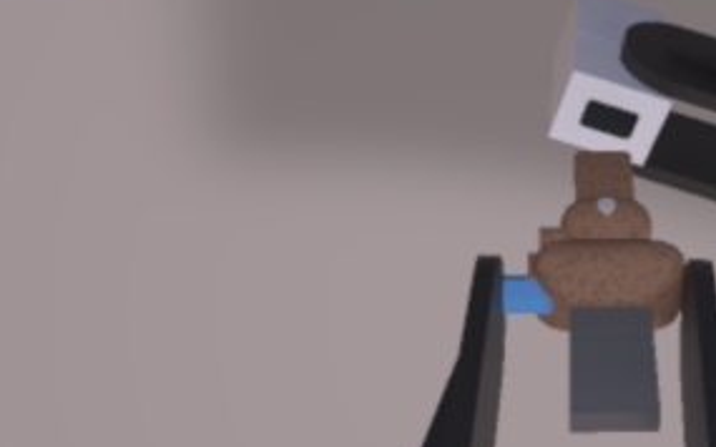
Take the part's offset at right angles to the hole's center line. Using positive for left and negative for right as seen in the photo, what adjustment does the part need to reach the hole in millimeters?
-1 mm

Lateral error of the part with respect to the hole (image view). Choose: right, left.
Left

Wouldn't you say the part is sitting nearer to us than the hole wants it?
No

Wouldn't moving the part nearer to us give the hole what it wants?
Yes

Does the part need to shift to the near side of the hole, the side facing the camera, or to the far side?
near

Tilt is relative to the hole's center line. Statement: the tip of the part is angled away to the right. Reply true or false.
false

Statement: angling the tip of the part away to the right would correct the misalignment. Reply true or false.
true

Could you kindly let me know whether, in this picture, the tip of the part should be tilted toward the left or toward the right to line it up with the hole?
The tip should be tilted toward the right.

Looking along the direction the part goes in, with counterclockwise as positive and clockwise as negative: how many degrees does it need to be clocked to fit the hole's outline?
-19°

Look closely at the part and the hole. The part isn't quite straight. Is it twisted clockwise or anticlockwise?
anticlockwise

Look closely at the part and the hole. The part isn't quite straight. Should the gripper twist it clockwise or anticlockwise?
clockwise
